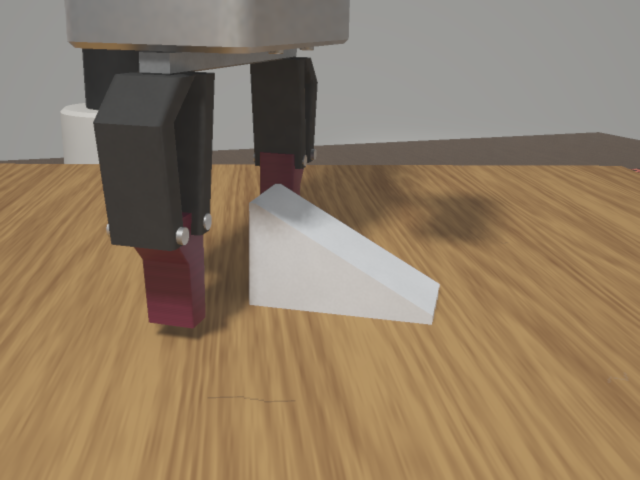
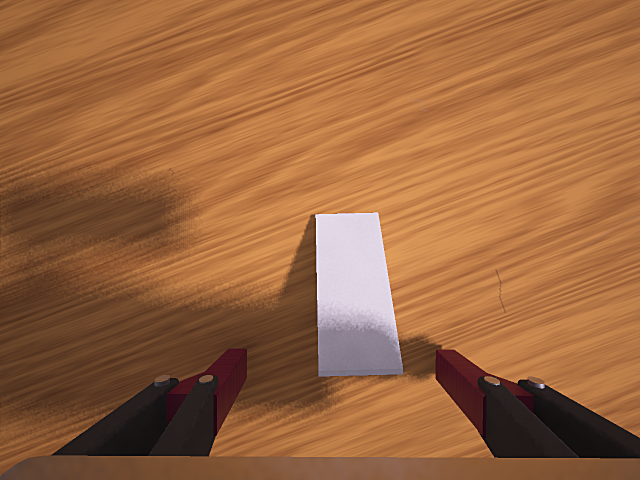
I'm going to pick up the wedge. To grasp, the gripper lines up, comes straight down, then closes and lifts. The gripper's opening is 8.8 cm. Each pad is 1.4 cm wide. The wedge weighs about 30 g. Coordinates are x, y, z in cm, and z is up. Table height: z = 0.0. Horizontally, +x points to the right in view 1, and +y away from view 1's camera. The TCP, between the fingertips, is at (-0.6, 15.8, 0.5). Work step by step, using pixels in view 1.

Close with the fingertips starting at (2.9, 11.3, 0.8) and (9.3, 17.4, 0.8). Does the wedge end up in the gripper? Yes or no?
Open fingertips: (340, 310) and (506, 252)
Their height above the table: 0.8 cm
Way in: clear.
The fingers overlap it by 0.7 cm from their tips.
They meet a corner or a slope.
That's too steep for friction to hold.
Answer: No
